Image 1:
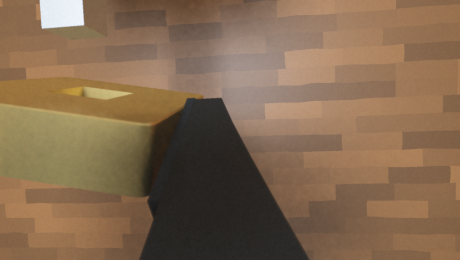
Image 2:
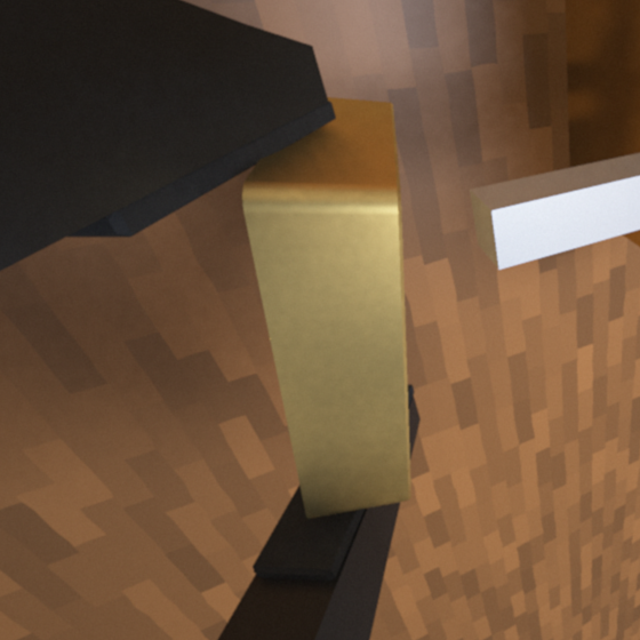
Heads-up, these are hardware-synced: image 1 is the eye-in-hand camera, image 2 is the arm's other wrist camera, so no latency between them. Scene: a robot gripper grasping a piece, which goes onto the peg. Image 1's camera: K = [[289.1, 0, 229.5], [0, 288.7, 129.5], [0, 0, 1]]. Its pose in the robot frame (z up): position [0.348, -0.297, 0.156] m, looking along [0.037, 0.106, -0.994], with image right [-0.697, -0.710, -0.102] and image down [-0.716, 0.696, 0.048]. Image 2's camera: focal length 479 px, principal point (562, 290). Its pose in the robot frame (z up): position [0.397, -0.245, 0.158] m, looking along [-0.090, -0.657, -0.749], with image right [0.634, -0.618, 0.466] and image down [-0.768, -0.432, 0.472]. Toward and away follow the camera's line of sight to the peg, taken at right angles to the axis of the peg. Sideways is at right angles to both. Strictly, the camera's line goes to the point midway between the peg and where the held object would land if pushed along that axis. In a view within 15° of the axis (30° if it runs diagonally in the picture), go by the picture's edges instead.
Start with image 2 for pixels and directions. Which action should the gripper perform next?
Tilt the piece's tail end 14 deg down in the image and 4 deg toward the camera, pivoting on its leading end. Move the piece 4.6 mm up in the image. Then guide it straight on.
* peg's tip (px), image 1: (76, 33)
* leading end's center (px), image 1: (93, 92)
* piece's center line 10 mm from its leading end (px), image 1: (93, 136)
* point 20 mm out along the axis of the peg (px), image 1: (82, 122)
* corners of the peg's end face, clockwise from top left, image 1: (41, 28), (83, 25), (107, 37), (70, 40)
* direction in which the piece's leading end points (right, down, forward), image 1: [0.12, -0.97, -0.23]
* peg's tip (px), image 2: (484, 228)
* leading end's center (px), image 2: (401, 283)
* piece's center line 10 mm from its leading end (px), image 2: (322, 286)
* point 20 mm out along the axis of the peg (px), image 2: (343, 264)
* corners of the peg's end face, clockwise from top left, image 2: (469, 189), (491, 210), (499, 269), (477, 244)
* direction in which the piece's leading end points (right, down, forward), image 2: [0.94, -0.04, 0.33]
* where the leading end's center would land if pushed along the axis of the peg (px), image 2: (492, 258)
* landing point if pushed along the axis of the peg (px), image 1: (89, 29)
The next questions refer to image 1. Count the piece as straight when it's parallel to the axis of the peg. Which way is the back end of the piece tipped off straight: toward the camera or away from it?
The back end is tipped away from the camera.
